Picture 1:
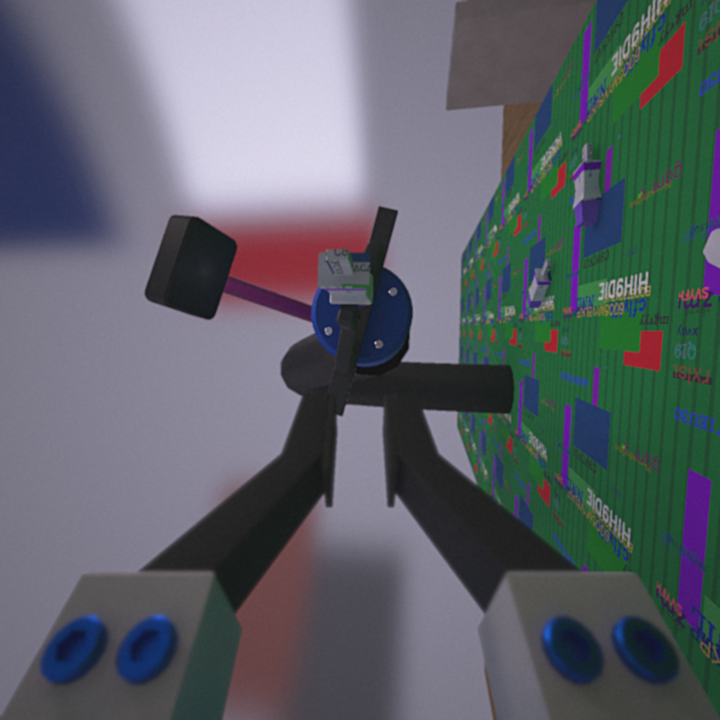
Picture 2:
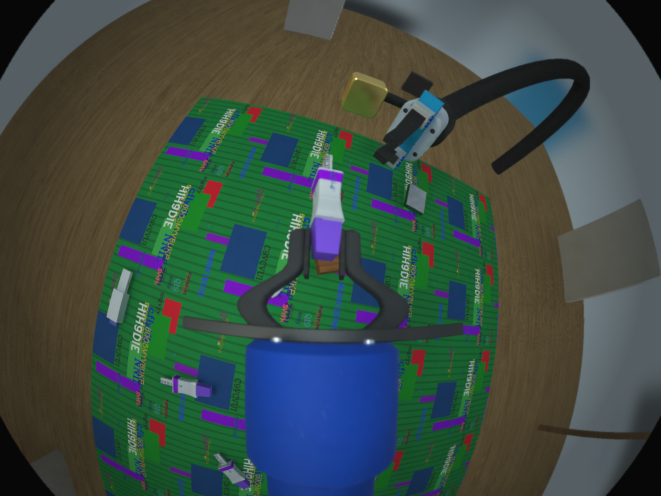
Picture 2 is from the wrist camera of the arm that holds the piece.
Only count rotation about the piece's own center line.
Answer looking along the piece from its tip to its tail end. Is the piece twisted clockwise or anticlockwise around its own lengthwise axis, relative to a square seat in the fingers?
anticlockwise
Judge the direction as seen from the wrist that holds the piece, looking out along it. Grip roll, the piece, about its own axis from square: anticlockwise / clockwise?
clockwise
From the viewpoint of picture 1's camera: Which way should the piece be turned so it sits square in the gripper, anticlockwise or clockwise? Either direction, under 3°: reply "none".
clockwise
